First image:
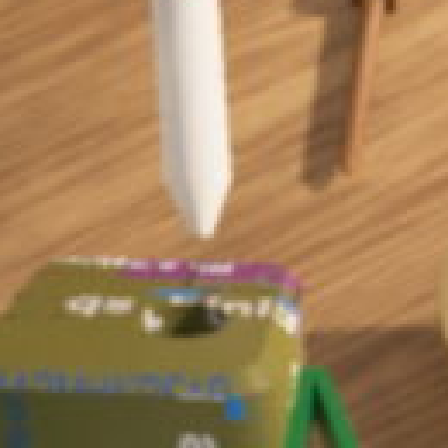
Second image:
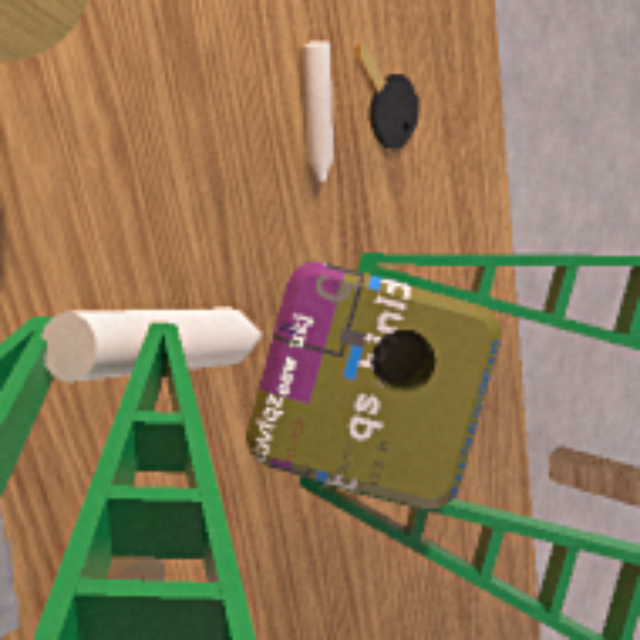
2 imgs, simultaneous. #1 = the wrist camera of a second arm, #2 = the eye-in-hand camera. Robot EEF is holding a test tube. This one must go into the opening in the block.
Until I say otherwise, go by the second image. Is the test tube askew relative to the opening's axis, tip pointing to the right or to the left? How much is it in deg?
26.5° right
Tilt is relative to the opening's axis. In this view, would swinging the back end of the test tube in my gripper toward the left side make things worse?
Yes
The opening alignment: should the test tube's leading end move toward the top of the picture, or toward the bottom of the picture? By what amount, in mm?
5 mm down
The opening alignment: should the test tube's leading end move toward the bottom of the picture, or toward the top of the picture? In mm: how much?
5 mm down
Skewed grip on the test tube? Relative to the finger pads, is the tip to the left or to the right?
right
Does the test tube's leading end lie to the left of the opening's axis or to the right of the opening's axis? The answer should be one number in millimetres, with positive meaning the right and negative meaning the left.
-26
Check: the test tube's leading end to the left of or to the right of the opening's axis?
left
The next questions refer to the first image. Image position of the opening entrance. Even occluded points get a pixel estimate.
(183, 319)
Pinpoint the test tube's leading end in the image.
(201, 237)
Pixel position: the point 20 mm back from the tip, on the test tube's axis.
(191, 102)
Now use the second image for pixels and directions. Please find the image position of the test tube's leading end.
(254, 335)
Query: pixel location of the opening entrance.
(403, 361)
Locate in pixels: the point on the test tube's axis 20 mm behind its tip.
(190, 339)
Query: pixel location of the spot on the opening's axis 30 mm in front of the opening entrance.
(414, 375)
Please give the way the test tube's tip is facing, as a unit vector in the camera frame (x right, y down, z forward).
[0.41, -0.03, 0.91]
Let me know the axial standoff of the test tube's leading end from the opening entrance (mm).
2
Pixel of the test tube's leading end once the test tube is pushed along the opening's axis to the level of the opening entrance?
(255, 334)
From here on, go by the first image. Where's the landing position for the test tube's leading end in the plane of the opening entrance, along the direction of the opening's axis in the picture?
(202, 249)
